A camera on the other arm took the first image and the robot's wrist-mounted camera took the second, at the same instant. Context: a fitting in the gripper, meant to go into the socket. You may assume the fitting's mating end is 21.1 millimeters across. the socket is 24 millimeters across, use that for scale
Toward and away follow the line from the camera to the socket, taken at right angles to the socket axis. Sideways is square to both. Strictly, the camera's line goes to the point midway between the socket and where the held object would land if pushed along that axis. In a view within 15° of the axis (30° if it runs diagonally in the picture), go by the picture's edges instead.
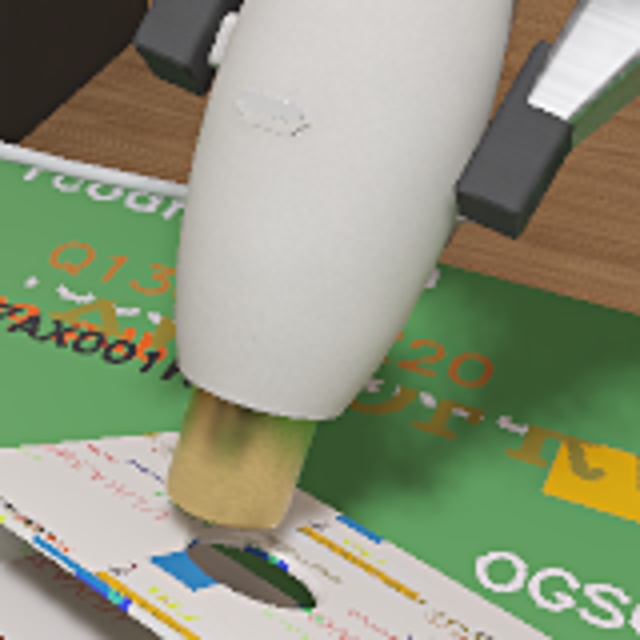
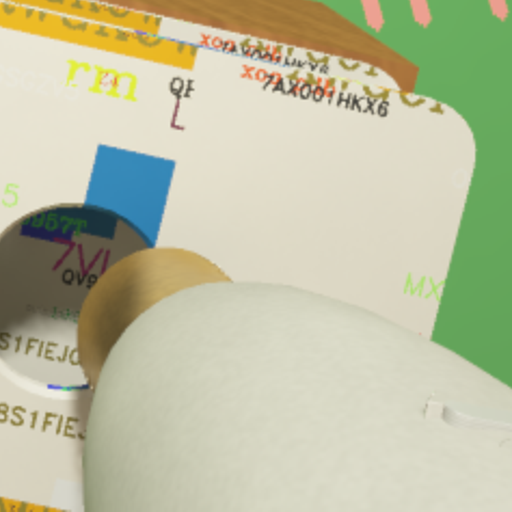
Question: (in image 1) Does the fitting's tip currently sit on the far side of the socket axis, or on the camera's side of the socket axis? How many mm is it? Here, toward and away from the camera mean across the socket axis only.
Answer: 2.5 mm to the far side

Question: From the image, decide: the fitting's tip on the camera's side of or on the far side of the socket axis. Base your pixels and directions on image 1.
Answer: Far side

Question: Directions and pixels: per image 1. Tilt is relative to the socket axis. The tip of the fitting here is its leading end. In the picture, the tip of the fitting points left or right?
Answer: right

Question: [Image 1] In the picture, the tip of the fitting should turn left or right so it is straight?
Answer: left

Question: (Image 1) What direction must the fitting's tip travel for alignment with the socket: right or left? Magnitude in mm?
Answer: 9.3 mm right

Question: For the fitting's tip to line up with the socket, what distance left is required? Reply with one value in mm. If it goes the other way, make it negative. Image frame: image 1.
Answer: -9.3
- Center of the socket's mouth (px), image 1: [254, 569]
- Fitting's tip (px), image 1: [223, 503]
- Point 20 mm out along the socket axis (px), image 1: [302, 464]
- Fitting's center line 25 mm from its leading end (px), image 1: [267, 363]
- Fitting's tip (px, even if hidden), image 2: [159, 330]
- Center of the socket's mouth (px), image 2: [71, 301]
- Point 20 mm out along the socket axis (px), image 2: [96, 378]
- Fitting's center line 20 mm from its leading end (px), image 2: [217, 409]
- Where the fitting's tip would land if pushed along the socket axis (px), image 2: [146, 303]
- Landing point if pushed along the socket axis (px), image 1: [206, 543]
